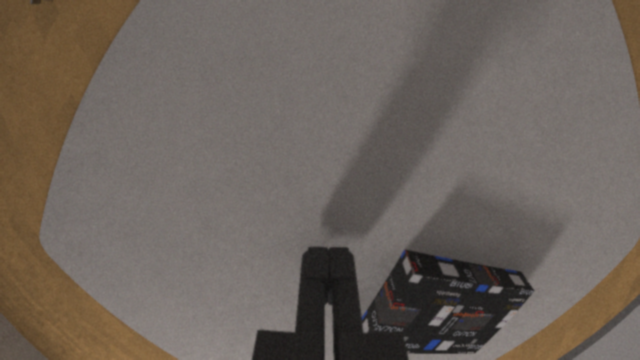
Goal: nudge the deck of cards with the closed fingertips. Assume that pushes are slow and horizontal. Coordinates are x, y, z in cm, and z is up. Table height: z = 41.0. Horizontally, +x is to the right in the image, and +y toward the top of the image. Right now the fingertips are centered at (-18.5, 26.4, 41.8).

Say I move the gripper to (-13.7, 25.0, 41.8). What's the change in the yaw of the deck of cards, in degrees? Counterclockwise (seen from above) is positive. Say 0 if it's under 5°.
-13

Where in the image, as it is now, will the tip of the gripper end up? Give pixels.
(423, 278)

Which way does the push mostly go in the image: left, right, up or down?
right

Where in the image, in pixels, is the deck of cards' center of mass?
(448, 312)
